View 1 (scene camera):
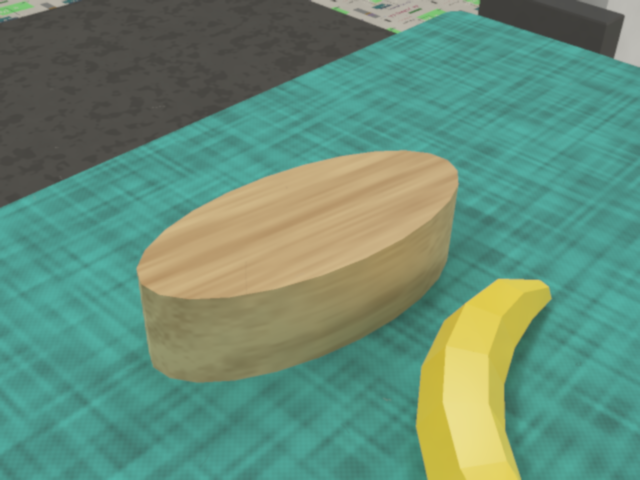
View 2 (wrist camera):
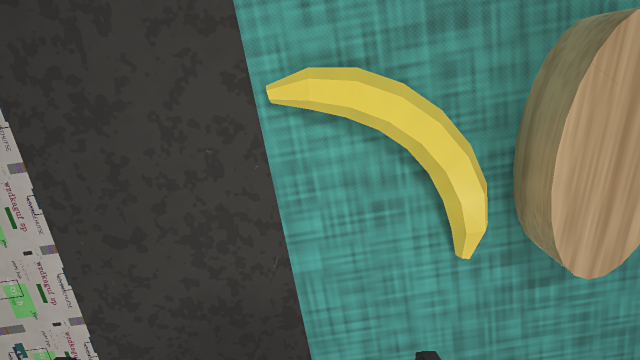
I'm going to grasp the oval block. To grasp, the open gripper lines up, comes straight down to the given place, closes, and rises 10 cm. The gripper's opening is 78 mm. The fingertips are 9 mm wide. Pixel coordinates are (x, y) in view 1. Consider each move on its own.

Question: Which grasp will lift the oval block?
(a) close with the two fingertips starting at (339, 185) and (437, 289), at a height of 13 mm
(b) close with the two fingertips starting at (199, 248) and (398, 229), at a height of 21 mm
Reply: (a)

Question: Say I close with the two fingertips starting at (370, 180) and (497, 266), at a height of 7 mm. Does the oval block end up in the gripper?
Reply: No

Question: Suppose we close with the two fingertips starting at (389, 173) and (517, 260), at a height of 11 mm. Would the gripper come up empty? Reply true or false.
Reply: true

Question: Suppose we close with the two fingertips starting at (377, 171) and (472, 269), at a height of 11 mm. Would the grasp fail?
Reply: Yes

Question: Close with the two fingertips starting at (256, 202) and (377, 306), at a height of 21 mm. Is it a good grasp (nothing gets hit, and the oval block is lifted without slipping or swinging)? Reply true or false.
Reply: true

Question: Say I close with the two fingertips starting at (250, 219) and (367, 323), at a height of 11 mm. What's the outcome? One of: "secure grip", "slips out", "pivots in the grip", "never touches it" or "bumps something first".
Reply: secure grip

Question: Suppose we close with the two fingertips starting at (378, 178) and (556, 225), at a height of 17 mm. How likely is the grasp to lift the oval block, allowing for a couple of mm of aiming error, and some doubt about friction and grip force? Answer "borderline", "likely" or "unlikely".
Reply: unlikely

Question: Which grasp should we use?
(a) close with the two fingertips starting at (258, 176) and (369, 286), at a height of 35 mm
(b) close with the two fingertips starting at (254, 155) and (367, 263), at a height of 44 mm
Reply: (a)

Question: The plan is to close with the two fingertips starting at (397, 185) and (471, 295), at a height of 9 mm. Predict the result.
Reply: A finger hits the banana on the way in.

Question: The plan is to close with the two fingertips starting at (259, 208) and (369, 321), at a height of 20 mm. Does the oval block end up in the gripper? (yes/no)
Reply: yes

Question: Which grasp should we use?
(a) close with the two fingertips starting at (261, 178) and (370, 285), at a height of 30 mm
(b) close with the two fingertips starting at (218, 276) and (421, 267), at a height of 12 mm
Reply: (a)
